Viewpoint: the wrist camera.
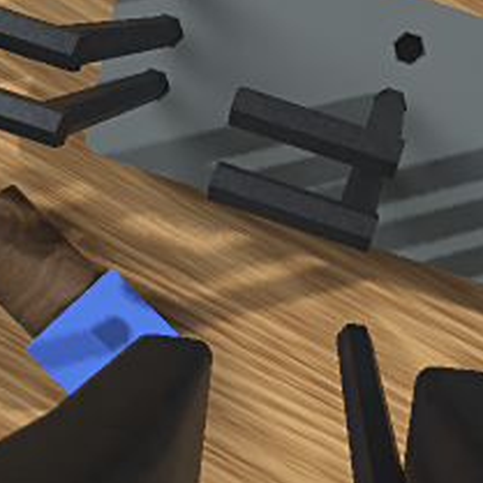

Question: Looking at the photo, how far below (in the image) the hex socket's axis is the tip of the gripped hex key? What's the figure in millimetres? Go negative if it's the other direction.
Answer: 42.1
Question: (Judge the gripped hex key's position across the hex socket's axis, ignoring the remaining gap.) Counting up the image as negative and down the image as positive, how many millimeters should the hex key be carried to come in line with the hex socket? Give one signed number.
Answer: -42.1 mm
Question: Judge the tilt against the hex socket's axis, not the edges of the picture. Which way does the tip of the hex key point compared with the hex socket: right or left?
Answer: Left
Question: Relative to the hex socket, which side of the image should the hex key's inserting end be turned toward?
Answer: Right
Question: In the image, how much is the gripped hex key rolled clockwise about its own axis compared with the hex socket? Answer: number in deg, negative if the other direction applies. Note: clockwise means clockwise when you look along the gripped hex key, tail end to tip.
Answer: -11
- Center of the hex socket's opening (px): (408, 49)
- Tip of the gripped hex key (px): (353, 338)
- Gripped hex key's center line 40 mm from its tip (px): (377, 471)
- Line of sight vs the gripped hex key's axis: 22°
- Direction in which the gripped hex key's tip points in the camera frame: [-0.01, -0.26, 0.97]
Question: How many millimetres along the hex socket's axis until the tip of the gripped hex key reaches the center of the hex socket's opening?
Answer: Hard to tell when looking along the axis: about 29 to 46 mm. A look from the side would settle it.
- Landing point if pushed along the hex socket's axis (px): (368, 259)
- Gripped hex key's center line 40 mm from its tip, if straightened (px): (328, 479)
